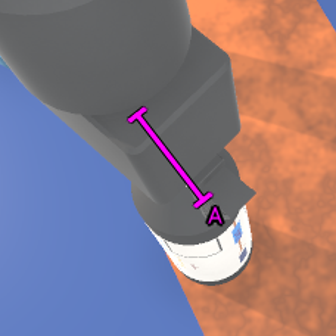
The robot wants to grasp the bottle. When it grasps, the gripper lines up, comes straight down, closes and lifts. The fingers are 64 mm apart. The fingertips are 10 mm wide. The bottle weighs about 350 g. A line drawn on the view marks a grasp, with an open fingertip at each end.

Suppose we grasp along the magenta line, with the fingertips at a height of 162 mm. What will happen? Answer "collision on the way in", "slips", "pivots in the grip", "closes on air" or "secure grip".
secure grip
